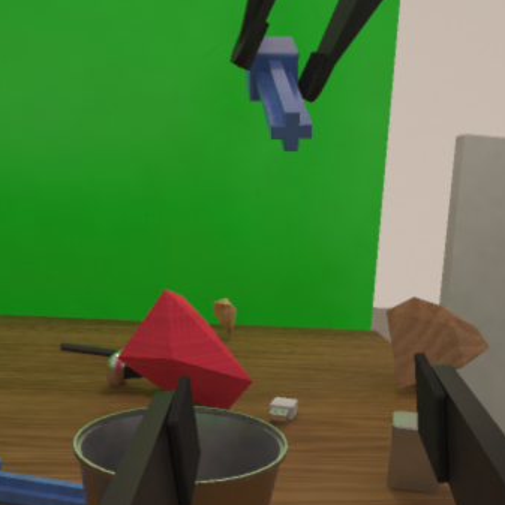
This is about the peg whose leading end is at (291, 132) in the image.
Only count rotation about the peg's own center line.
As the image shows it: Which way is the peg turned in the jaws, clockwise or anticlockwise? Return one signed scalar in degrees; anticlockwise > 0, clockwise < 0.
28
